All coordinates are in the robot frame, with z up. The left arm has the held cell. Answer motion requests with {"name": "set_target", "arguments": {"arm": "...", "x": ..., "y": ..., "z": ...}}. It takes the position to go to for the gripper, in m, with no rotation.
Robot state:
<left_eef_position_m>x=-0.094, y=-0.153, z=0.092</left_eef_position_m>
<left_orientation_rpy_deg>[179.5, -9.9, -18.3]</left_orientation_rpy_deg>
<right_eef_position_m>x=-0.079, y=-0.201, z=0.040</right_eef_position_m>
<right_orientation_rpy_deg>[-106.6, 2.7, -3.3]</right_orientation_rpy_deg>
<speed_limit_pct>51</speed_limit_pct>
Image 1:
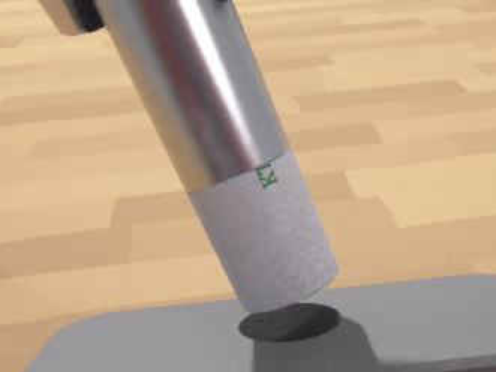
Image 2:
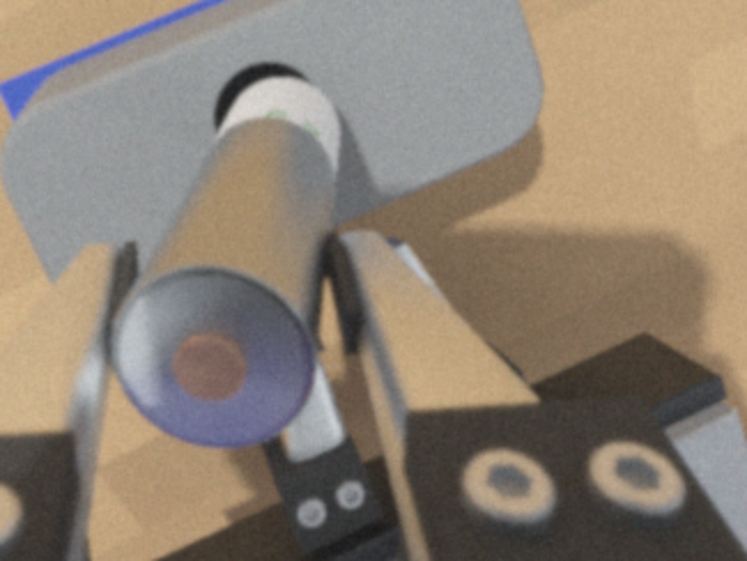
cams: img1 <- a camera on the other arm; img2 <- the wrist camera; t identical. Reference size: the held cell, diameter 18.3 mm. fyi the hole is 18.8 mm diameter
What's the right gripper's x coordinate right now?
-0.079 m
